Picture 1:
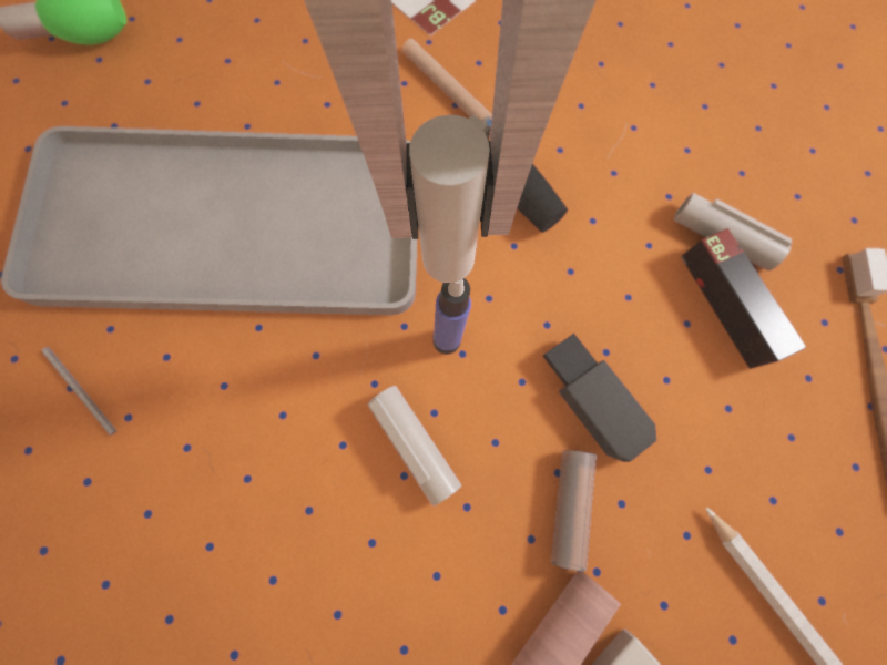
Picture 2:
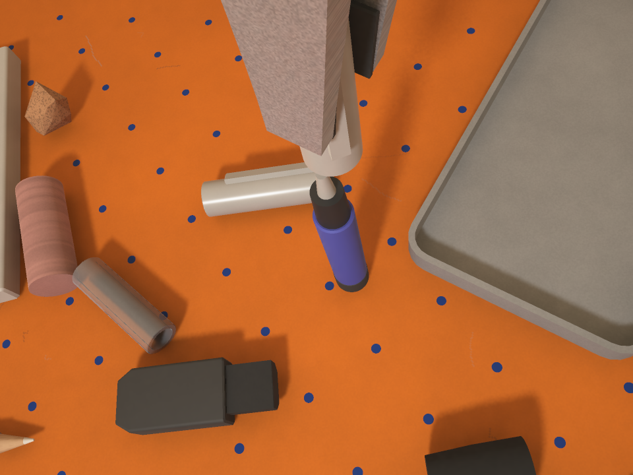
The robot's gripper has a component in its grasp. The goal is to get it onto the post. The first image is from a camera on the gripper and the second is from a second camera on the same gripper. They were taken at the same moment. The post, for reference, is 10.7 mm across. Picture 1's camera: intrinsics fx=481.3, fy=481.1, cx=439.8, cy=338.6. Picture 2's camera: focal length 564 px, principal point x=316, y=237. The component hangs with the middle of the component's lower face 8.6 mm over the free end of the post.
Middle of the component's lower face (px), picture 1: x=448, y=258
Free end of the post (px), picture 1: x=457, y=278
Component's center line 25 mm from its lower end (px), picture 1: x=448, y=217
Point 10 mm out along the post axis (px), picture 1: x=460, y=266
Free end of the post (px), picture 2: x=321, y=174
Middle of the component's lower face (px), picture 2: x=332, y=151
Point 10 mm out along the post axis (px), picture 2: x=315, y=154
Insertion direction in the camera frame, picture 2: [0.16, 0.39, 0.91]
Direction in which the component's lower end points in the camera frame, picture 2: [0.14, 0.42, 0.90]
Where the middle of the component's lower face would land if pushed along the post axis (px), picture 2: x=336, y=168
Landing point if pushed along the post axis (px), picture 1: x=447, y=269
